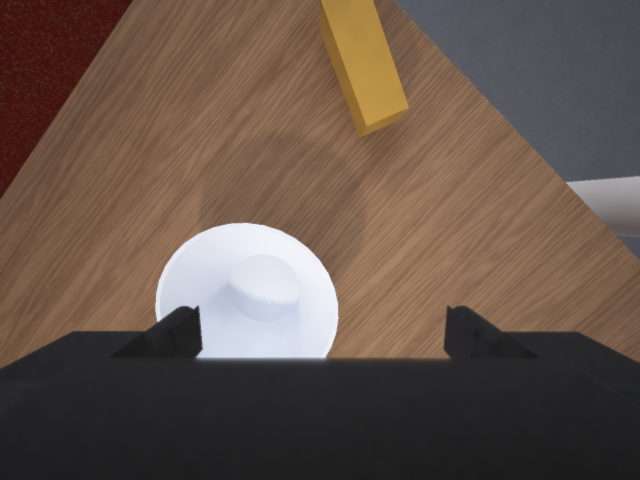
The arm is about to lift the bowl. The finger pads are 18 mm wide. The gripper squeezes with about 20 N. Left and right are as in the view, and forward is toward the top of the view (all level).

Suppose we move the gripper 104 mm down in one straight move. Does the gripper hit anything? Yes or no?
No

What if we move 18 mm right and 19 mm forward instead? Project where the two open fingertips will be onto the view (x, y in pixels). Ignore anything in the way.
(243, 281) and (496, 280)

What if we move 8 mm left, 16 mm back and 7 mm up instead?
(174, 377) and (430, 377)
